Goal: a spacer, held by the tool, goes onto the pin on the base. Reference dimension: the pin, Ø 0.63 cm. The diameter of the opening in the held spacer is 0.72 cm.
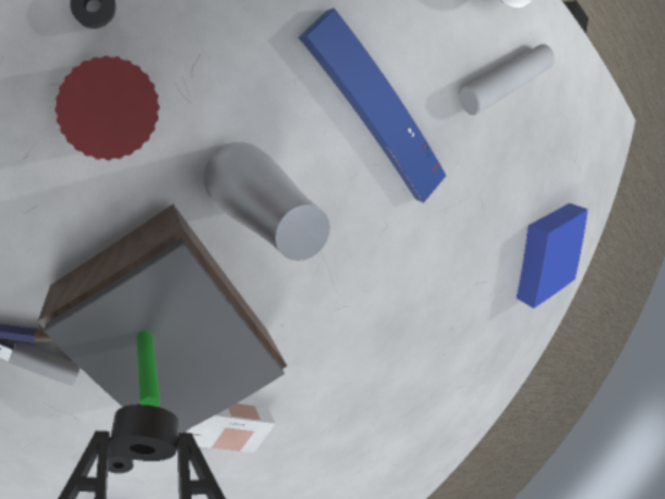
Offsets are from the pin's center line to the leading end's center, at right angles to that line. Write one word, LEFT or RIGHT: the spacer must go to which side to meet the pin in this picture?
RIGHT
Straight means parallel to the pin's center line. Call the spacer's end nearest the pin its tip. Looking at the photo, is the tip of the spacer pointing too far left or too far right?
It's pointing too far right.
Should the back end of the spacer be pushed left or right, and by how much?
Right, 10.3°
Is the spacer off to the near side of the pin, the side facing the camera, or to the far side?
near
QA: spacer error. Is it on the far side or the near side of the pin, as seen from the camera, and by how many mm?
Near side, 4.0 mm
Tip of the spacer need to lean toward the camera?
No
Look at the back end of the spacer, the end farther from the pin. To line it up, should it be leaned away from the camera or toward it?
Toward it
